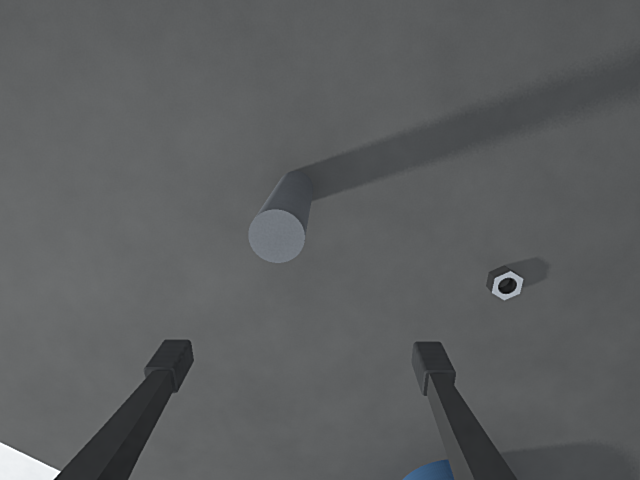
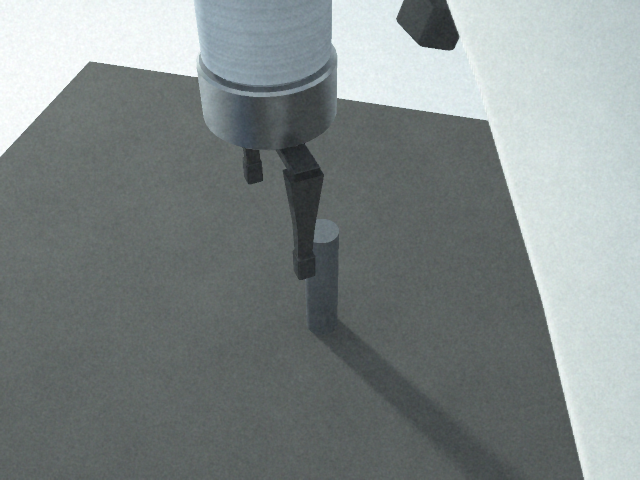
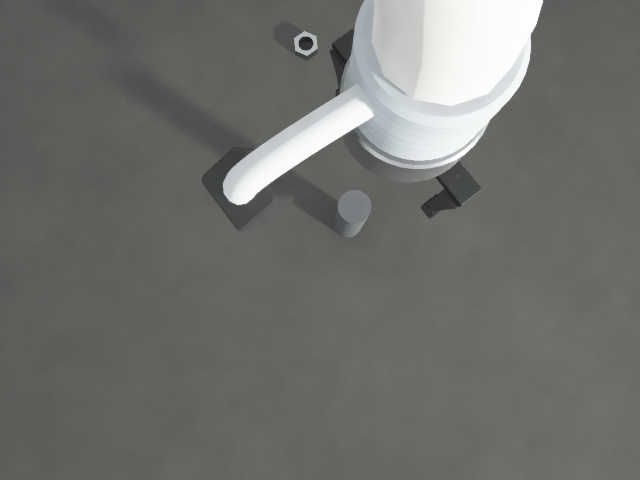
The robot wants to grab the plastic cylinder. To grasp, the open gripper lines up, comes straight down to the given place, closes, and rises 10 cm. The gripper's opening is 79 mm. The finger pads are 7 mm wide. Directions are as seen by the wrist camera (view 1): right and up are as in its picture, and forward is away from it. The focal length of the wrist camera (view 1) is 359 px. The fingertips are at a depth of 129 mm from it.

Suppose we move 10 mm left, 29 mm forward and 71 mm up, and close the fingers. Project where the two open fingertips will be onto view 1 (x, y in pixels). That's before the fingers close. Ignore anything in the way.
[193, 170] and [372, 170]

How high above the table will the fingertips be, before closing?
74 mm

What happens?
The fingers miss it, and close on air.
